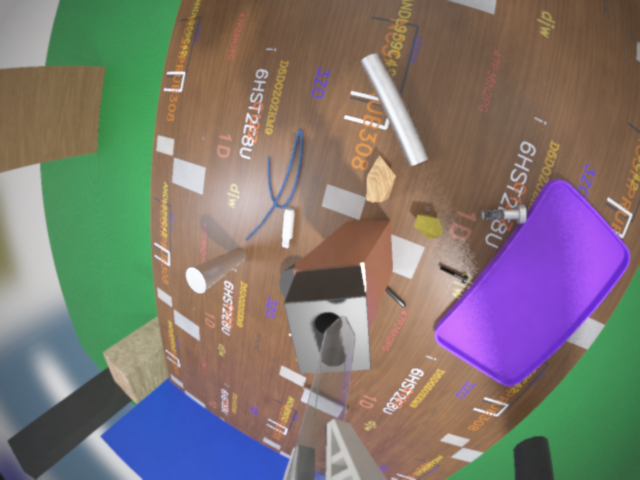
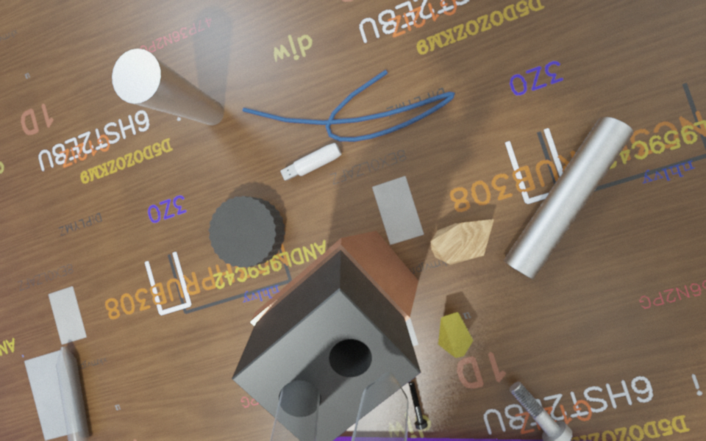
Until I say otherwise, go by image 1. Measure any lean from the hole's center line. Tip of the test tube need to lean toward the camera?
No
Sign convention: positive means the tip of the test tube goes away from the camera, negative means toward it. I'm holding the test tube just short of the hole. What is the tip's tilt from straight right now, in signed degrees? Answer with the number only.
-9
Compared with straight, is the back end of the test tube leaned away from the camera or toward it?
Away from the camera
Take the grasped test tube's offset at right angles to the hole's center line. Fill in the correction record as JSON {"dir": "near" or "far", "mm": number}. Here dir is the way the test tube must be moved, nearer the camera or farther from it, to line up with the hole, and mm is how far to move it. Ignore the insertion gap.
{"dir": "far", "mm": 10.3}
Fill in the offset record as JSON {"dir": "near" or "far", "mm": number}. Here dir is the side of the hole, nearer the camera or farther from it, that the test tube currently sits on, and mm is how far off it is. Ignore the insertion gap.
{"dir": "near", "mm": 10.3}
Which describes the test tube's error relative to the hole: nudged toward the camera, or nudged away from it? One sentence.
It's nudged toward the camera.
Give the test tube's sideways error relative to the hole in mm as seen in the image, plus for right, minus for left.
+7.8 mm
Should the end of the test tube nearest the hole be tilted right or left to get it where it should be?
left
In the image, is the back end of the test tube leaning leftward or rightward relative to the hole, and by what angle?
Leftward, 6°
